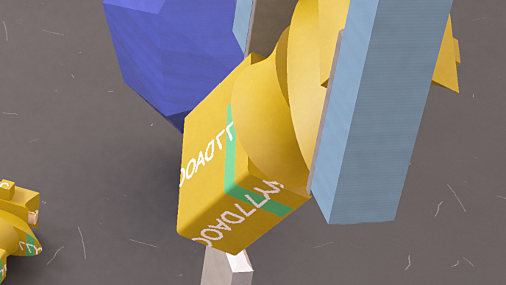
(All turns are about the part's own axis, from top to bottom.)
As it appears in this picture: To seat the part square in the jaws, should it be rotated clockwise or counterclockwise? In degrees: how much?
5° counterclockwise
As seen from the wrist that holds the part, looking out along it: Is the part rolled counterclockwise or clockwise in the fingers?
clockwise
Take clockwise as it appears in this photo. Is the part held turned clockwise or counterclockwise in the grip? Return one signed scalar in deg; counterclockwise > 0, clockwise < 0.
-5
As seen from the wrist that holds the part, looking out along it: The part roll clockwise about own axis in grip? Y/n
yes
